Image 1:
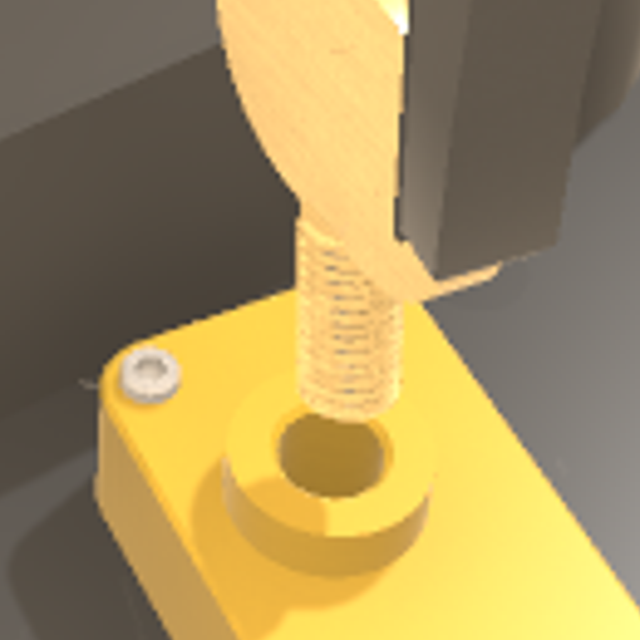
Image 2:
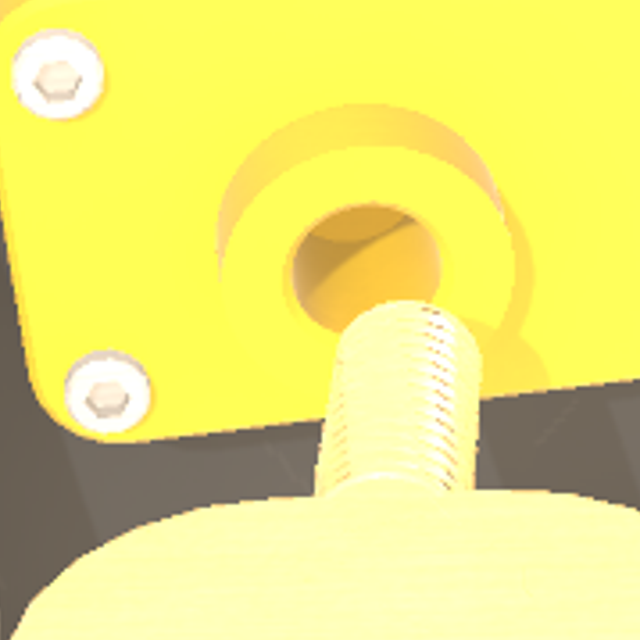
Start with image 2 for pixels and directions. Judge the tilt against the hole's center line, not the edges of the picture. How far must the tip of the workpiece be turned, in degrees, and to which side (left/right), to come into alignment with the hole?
9 degrees, left
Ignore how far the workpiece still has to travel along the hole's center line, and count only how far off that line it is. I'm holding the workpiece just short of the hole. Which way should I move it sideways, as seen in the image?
Left.
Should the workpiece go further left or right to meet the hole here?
left
